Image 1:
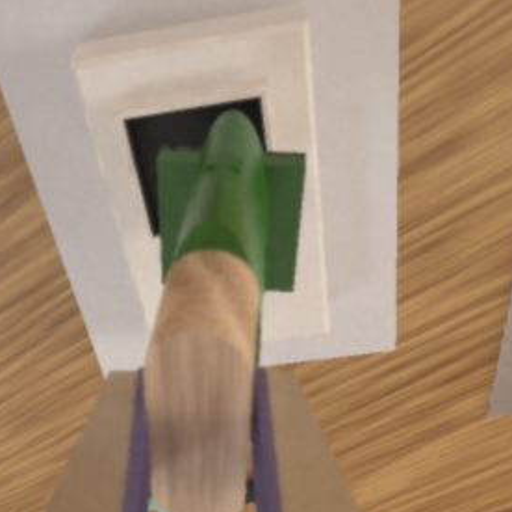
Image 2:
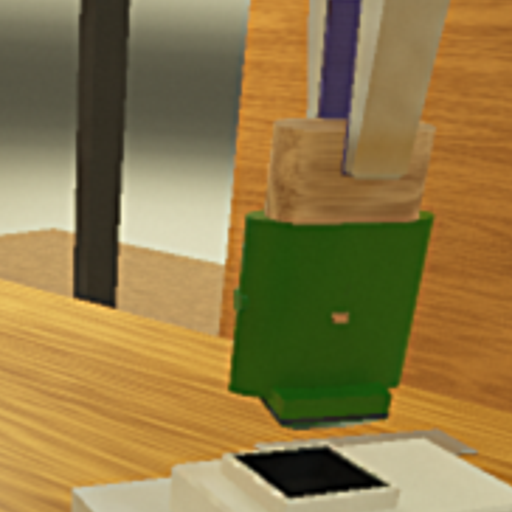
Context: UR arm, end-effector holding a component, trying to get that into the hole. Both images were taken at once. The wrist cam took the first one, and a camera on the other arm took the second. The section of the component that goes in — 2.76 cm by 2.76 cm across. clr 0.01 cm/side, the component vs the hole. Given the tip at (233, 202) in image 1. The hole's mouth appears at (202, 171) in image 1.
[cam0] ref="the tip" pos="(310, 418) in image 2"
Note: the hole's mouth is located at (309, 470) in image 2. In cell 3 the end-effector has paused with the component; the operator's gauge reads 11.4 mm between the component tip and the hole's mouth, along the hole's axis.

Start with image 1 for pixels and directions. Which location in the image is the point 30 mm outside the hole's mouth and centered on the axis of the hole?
(201, 245)
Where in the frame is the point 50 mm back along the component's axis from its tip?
(210, 353)
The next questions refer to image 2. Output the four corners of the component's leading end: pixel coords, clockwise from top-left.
(279, 409), (324, 407), (342, 427), (296, 430)
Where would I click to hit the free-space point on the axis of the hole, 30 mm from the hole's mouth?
(326, 352)
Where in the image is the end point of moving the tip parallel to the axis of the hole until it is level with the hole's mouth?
(304, 460)
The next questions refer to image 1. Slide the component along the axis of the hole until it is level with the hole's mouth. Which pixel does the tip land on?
(231, 177)
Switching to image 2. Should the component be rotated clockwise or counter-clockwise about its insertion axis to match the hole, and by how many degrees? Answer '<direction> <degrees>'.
counter-clockwise 9.7
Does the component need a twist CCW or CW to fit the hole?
It needs a 9.7° twist CCW.
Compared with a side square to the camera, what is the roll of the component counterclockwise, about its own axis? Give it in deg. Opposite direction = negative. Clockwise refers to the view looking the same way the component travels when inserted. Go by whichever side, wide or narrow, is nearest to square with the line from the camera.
+24.8
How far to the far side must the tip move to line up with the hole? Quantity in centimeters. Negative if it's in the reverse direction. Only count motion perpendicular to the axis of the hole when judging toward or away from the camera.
-0.63
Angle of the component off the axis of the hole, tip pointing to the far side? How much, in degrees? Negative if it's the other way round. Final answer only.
+5.9
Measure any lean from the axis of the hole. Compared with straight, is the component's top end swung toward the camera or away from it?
The top end is swung toward the camera.
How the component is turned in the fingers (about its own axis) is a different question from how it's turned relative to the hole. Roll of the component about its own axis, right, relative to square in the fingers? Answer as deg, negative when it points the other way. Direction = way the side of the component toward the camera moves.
-0.1
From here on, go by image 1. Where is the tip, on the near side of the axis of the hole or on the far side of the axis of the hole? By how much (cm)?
Far side, 0.15 cm
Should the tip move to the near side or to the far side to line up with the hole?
Near side
